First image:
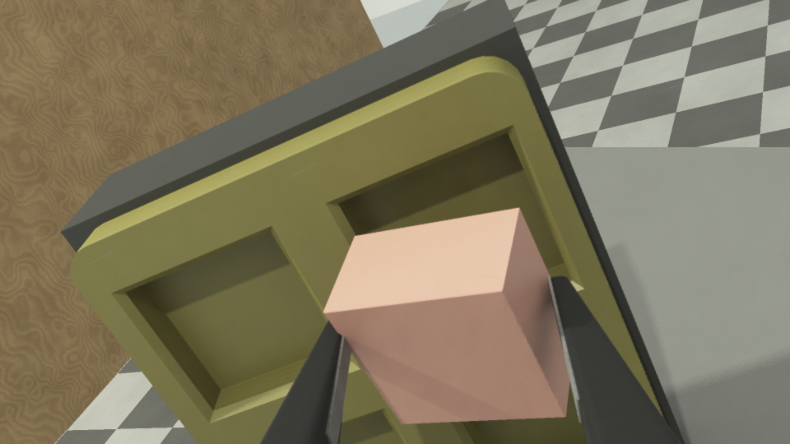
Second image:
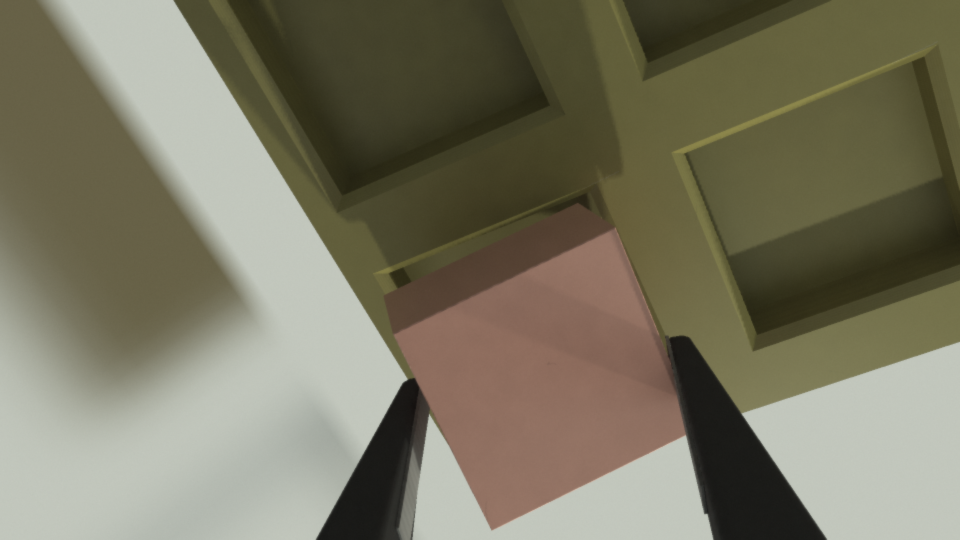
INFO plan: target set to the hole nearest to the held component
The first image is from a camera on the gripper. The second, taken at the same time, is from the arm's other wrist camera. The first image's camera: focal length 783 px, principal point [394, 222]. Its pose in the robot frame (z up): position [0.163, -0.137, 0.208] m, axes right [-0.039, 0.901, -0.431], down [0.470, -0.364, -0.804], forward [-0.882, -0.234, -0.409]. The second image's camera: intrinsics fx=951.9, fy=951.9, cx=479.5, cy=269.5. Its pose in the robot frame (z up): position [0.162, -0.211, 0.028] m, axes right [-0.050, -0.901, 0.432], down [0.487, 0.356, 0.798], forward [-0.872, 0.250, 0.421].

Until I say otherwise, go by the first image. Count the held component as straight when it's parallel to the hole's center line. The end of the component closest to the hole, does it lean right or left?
It leans right.

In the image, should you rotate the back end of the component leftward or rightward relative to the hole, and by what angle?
Rightward, 14°

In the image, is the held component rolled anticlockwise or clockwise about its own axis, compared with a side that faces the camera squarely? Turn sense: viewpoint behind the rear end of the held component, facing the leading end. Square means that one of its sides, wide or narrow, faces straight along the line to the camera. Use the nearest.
Anticlockwise

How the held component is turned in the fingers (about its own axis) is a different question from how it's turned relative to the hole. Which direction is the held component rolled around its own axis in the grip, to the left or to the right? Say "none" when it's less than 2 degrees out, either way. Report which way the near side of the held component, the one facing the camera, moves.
Left

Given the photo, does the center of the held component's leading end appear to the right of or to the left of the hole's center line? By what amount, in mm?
Right, 1.4 mm

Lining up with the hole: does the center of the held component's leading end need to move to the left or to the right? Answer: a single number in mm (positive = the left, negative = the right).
1.4

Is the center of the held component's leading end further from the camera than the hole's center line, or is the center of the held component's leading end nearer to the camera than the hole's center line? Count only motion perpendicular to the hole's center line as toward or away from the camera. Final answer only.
Further

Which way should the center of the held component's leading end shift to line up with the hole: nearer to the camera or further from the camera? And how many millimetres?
Nearer, 3.7 mm

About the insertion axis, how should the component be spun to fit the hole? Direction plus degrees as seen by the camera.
CCW 3°

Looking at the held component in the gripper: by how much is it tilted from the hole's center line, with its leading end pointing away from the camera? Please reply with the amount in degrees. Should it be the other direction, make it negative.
-14

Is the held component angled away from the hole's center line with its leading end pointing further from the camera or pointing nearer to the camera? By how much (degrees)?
Nearer, 14 degrees
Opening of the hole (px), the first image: [457, 247]
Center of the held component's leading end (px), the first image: [466, 284]
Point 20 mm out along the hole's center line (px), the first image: [460, 293]
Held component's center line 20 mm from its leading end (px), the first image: [448, 353]
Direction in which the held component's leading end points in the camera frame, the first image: [0.25, -0.67, 0.70]
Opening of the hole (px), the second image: [531, 325]
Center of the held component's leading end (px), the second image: [522, 340]
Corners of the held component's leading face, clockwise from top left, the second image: [383, 295], [577, 202], [652, 382], [470, 471]
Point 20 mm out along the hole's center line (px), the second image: [531, 385]
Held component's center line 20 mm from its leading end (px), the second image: [547, 377]
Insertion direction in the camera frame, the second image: [0.05, -0.49, 0.87]
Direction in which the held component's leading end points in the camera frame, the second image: [-0.16, -0.24, 0.96]
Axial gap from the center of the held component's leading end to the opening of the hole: 10.8 mm
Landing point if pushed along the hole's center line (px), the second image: [523, 310]
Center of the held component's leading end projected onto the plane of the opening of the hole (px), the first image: [464, 260]

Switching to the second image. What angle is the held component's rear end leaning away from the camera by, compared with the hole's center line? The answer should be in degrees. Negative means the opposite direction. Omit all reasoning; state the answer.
-15

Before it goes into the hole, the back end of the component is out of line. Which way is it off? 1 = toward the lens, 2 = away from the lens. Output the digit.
1

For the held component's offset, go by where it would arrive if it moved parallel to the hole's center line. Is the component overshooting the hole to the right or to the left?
left
